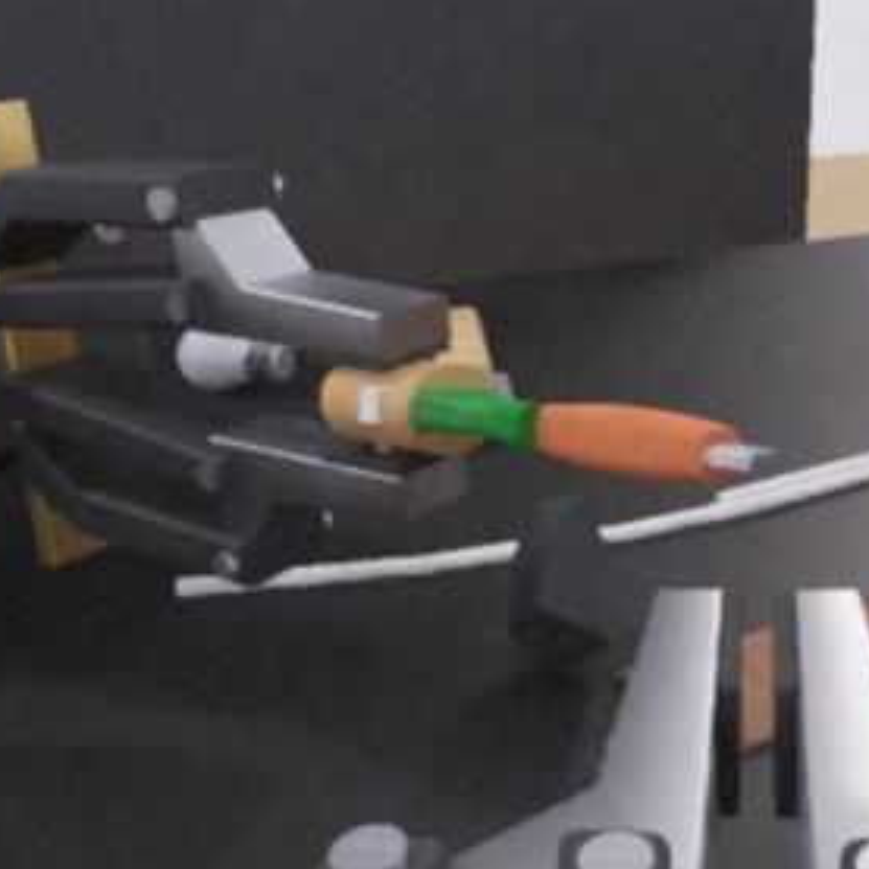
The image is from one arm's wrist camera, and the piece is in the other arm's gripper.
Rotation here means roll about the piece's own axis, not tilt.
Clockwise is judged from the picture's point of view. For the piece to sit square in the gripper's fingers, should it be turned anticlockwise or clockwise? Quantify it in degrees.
anticlockwise, 17 deg
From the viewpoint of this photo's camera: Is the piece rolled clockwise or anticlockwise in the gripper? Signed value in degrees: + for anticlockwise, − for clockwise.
-17
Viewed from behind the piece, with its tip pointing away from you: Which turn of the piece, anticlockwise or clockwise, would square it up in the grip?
clockwise
